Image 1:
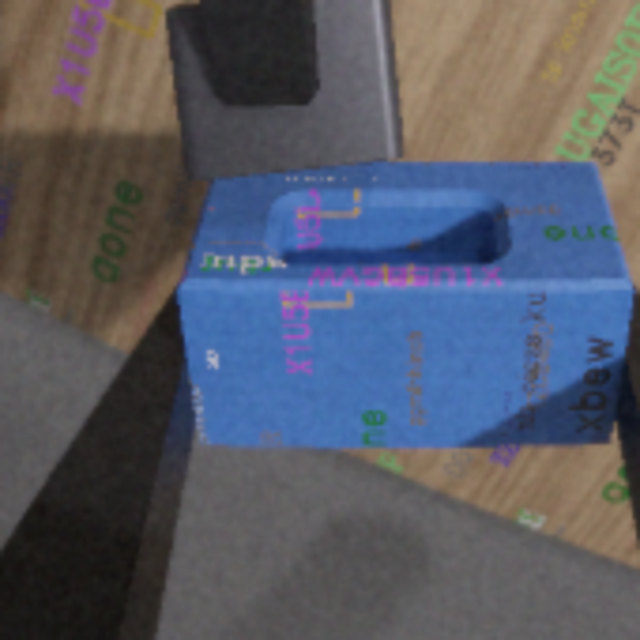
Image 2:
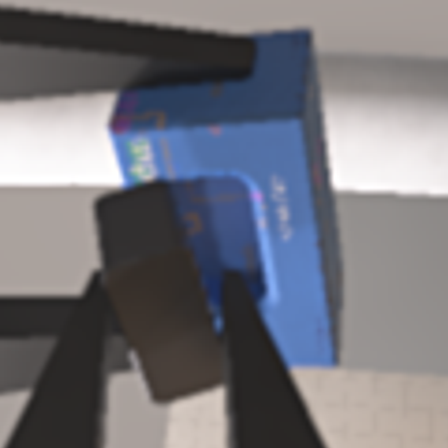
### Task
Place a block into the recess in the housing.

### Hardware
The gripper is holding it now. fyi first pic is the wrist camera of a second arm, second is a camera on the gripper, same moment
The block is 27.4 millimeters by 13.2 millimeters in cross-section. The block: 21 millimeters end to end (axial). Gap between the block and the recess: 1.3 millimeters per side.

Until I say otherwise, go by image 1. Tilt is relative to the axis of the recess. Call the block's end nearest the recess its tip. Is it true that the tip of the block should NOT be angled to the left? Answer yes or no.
no
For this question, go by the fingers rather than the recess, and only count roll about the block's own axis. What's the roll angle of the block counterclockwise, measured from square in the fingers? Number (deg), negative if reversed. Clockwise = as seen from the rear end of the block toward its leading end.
16
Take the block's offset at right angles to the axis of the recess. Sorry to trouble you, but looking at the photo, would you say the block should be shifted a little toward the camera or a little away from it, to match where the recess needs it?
away
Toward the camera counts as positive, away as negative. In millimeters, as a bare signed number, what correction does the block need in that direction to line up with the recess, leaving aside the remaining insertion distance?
-6.0
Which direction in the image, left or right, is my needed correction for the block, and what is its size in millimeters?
Right, 11.9 mm
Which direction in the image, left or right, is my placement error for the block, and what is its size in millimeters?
Left, 11.9 mm
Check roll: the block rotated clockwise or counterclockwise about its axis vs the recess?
Counterclockwise
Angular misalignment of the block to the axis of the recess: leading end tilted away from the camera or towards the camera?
Towards
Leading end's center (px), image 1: [296, 160]
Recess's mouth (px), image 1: [387, 226]
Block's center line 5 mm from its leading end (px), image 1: [291, 122]
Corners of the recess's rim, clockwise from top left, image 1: [284, 196], [492, 196], [500, 258], [273, 257]
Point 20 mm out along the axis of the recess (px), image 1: [386, 95]
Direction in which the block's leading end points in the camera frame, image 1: [0.09, 0.98, 0.19]
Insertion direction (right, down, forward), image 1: [0.00, 0.88, 0.48]
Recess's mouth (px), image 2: [215, 249]
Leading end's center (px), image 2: [152, 254]
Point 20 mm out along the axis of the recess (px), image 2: [201, 328]
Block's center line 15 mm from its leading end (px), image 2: [164, 307]
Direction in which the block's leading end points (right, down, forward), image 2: [-0.11, -0.47, 0.87]
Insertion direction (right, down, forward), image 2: [0.17, -0.60, 0.78]
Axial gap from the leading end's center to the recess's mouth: 14.1 mm
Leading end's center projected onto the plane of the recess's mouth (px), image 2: [165, 201]
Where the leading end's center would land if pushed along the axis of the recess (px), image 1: [301, 253]
